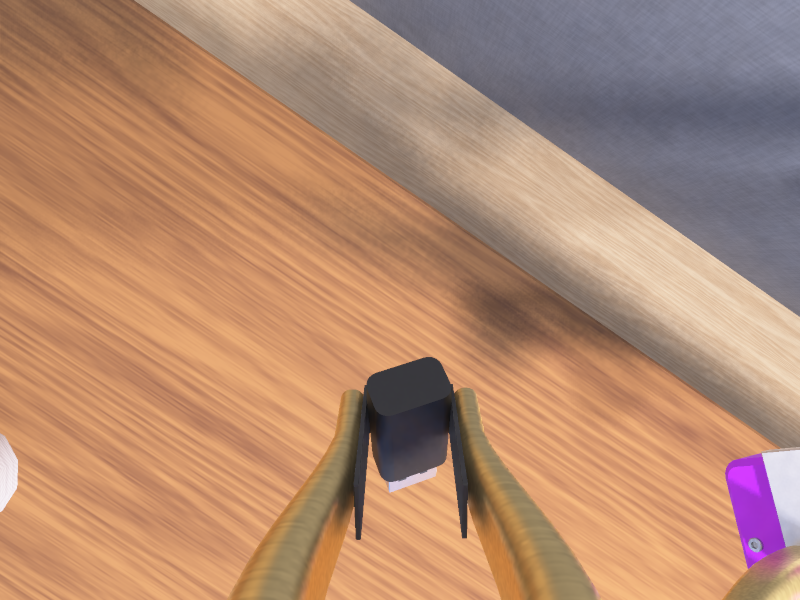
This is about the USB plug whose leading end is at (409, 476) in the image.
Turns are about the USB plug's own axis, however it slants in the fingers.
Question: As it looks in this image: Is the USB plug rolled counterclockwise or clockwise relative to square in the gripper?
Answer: counterclockwise
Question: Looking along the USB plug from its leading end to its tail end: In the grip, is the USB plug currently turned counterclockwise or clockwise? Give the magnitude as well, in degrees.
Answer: clockwise, 20 degrees
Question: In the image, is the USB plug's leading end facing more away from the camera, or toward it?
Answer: away
